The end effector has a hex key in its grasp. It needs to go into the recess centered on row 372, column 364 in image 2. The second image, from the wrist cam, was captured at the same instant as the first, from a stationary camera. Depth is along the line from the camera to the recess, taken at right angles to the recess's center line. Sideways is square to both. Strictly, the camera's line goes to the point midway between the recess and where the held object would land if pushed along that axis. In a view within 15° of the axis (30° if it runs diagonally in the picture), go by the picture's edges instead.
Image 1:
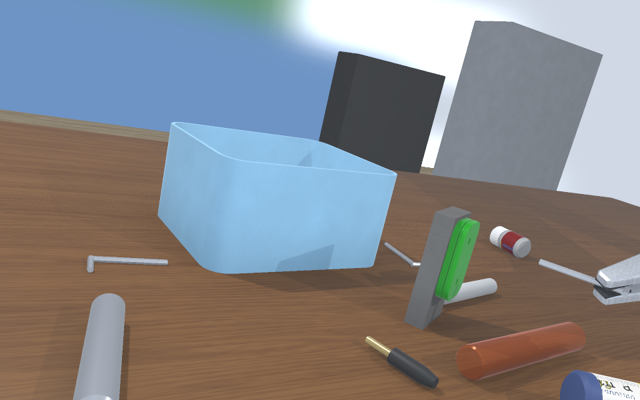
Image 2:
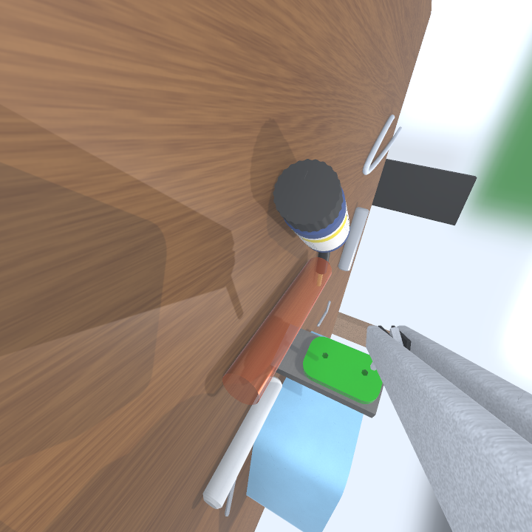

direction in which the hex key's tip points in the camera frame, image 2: [0.09, 0.58, 0.81]
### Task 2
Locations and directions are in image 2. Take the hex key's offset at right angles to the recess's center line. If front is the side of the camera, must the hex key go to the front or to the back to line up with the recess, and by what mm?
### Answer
To the back, 9.3 mm.
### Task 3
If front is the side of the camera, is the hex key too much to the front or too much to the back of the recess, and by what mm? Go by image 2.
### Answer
Too much to the front, 9.3 mm.
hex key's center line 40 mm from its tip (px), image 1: (614, 288)
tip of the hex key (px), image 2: (373, 367)
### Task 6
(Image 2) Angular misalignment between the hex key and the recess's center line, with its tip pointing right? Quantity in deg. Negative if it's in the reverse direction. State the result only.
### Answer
0
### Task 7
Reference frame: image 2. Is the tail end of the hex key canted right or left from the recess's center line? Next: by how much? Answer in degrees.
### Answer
0°
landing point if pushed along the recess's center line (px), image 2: (361, 386)
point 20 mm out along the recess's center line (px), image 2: (370, 362)
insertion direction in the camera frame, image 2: [0.09, 0.58, 0.81]
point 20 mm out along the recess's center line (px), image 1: (501, 253)
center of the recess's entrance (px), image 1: (469, 241)
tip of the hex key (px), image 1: (539, 261)
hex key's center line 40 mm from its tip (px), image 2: (391, 338)
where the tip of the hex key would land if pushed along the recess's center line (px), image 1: (473, 238)
